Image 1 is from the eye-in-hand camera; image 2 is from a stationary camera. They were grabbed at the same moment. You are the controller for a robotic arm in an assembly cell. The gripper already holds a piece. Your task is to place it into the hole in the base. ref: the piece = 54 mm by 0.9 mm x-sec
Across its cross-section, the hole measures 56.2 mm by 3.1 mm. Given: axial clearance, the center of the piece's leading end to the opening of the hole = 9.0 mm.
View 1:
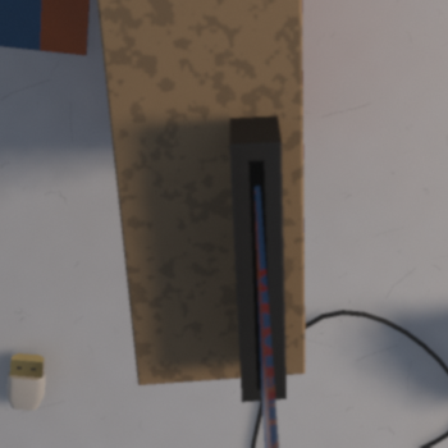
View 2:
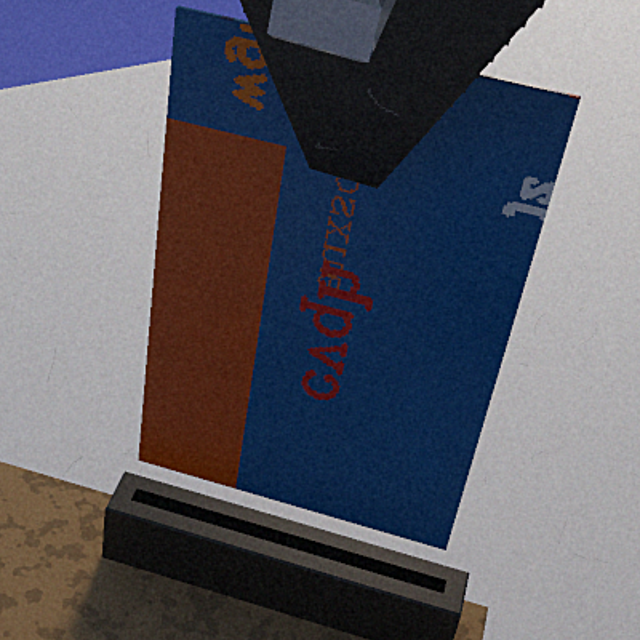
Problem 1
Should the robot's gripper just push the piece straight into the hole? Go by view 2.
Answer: Yes. It's lined up and straight, so guide it straight in.
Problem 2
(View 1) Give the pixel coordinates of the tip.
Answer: (261, 308)
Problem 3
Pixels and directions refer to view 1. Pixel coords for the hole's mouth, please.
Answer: (260, 282)
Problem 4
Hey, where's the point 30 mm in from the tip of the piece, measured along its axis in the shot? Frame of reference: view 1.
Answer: (268, 433)
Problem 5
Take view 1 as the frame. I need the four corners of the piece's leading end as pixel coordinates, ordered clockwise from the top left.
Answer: (254, 192), (259, 192), (266, 410), (262, 411)
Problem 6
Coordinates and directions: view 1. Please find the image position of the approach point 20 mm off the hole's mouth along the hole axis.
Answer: (264, 350)
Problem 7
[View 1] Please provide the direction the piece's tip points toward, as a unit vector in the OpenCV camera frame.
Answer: [-0.08, -0.34, 0.94]
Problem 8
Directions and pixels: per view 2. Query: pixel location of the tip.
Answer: (289, 503)
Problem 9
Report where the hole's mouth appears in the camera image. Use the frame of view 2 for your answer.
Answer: (285, 539)
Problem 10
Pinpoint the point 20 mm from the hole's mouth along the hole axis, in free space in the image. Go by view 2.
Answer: (301, 457)
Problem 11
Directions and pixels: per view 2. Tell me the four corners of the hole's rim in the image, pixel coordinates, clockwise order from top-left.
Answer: (136, 488), (446, 580), (443, 593), (130, 500)
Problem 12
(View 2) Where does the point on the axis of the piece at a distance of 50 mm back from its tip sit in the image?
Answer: (332, 269)
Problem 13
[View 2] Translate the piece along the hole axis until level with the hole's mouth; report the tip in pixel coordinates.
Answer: (282, 539)
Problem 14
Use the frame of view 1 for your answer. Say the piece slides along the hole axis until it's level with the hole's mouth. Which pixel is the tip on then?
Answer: (259, 280)
